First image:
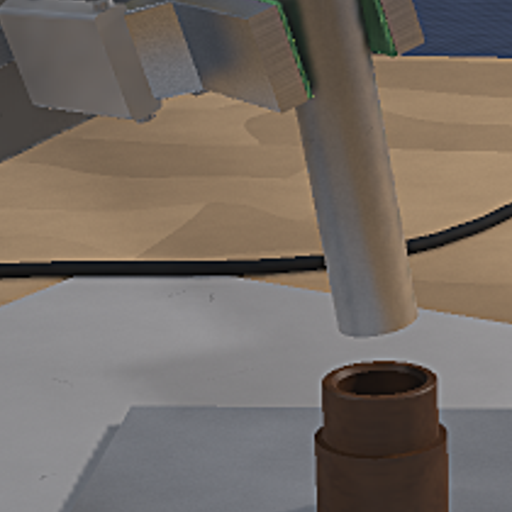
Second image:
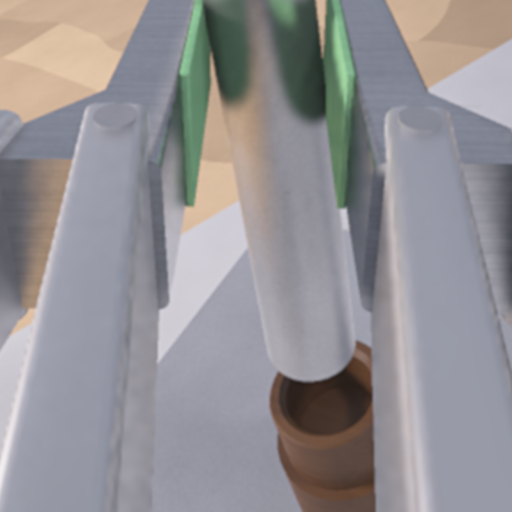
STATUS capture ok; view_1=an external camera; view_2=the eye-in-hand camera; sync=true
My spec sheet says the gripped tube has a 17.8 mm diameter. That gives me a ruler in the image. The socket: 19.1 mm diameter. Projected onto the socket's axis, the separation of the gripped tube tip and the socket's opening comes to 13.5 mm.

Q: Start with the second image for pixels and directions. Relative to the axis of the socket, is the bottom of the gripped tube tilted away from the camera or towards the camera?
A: Away

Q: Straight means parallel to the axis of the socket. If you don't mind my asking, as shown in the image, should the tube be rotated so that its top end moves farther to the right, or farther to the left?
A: Its top end should move 8° farther to the left.

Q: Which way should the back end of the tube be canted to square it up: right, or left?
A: It should be canted left.
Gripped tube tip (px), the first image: (378, 321)
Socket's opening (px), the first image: (379, 379)
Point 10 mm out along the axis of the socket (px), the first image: (378, 336)
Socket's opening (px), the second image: (328, 387)
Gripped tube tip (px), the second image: (310, 341)
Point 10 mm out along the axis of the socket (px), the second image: (315, 354)
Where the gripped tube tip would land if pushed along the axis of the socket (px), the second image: (327, 387)
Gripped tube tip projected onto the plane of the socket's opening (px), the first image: (379, 379)

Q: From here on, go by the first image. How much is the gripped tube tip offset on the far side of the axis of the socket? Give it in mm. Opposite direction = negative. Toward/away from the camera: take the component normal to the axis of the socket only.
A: 0.0

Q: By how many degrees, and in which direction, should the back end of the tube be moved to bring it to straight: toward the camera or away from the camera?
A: 3°, away from the camera

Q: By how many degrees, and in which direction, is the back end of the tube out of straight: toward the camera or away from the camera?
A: 3°, toward the camera
